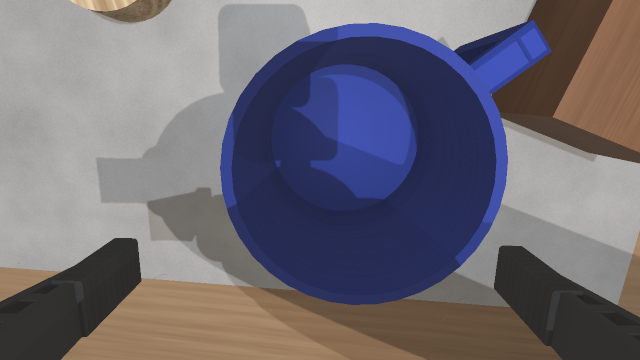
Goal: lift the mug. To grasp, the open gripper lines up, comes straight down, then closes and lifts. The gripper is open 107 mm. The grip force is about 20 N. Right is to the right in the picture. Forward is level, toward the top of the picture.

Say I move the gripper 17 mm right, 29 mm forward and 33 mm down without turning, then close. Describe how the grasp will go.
It's held firmly, and lifts cleanly.
